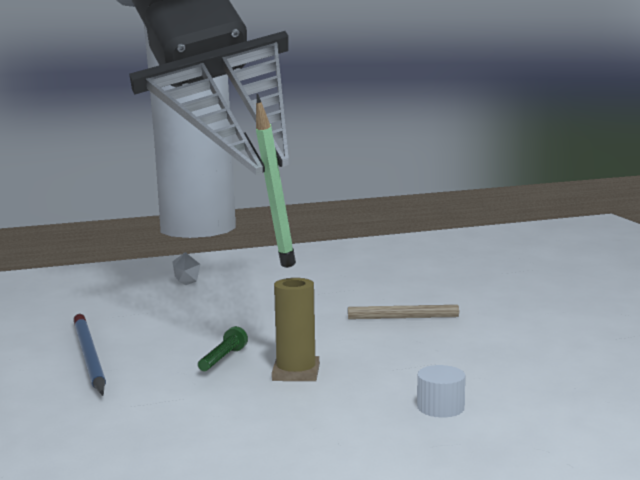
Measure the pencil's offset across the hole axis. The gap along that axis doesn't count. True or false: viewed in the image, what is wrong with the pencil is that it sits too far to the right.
False

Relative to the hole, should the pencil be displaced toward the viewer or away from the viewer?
Toward the viewer

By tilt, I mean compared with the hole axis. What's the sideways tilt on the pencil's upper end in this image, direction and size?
Left, 7°

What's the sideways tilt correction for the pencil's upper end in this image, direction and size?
Right, 7°

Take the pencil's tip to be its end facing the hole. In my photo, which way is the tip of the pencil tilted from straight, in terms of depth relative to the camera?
Away from the camera

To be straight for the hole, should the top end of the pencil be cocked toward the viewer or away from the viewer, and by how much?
Away from the viewer, 16°
